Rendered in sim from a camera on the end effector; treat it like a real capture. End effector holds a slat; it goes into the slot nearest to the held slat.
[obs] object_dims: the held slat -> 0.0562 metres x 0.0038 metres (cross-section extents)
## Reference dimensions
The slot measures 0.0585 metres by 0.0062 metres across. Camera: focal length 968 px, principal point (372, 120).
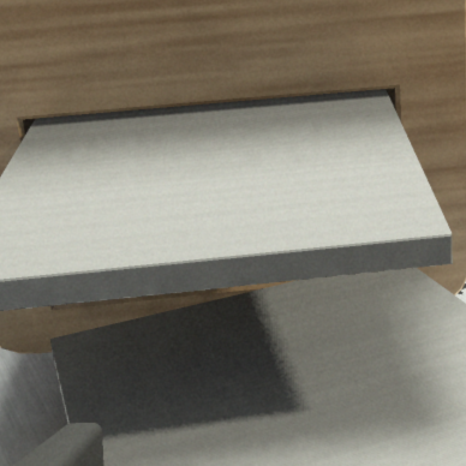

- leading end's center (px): (238, 305)
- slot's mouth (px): (230, 271)
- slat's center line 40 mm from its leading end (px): (326, 420)
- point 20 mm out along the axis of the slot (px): (229, 336)
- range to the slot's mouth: 16.6 cm
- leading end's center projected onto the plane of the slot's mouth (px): (238, 269)
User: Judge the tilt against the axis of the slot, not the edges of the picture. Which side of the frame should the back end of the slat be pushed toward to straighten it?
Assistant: Left
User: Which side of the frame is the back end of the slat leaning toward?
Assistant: Right
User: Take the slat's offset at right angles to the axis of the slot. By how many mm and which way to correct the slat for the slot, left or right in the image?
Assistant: 1.3 mm left
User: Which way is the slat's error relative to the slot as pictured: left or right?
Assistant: Right
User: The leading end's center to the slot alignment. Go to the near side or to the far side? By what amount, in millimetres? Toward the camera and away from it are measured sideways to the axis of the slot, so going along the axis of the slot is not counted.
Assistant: far side, 0.3 mm
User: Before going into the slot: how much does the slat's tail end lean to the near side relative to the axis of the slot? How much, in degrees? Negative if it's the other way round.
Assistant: 10
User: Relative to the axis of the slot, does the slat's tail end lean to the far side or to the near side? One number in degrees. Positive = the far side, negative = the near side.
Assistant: -10
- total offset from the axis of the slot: 1.3 mm
